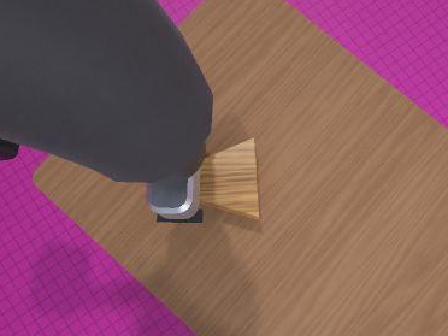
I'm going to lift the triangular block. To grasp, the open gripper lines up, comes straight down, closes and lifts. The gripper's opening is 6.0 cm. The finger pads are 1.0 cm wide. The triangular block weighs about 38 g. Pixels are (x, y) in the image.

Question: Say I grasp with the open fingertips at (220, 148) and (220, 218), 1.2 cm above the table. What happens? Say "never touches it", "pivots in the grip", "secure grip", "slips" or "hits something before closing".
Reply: secure grip
